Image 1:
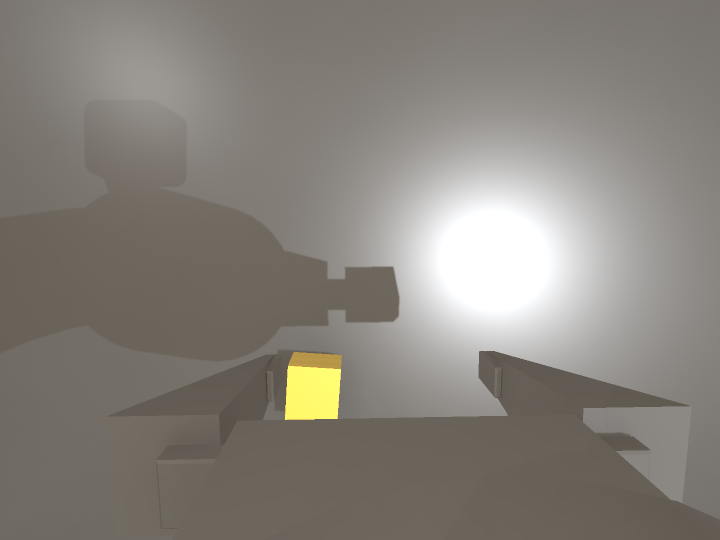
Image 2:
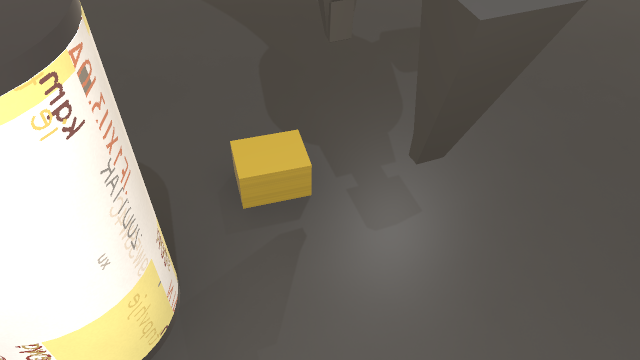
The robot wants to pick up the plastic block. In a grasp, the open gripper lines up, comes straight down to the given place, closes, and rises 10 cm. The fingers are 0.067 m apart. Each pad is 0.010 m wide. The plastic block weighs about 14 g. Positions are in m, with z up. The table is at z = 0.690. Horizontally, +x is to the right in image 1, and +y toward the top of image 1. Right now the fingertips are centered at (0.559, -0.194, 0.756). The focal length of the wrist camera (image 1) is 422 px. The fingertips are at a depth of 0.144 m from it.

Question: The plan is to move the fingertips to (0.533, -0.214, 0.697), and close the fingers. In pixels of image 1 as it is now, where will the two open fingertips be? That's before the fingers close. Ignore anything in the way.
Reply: (247, 363) and (386, 361)

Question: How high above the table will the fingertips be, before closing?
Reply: 0.007 m

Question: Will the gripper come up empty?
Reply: No
